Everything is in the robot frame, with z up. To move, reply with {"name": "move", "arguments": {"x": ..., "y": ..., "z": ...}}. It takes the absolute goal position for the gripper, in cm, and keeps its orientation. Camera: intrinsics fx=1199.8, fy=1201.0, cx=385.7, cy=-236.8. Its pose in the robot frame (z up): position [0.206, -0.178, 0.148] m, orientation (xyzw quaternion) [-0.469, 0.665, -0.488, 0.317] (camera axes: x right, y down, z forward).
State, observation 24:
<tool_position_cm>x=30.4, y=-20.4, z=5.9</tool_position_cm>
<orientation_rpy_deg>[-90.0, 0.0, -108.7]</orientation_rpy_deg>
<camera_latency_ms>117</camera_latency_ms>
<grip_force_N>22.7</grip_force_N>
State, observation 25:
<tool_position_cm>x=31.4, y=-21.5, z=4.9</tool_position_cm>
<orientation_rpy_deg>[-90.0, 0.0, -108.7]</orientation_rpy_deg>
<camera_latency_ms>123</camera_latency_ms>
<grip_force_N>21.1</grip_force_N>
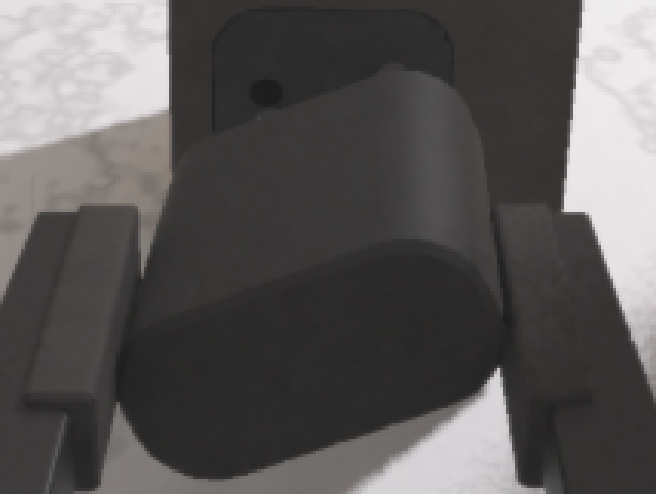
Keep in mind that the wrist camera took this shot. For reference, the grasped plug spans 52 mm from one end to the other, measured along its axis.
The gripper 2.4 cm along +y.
{"name": "move", "arguments": {"x": 31.4, "y": -19.1, "z": 4.9}}
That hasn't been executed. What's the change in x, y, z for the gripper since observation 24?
x=1.0, y=-1.1, z=-1.0
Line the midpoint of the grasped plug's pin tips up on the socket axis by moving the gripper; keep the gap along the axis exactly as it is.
{"name": "move", "arguments": {"x": 31.4, "y": -21.5, "z": 4.9}}
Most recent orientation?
[-90.0, 0.0, -108.7]
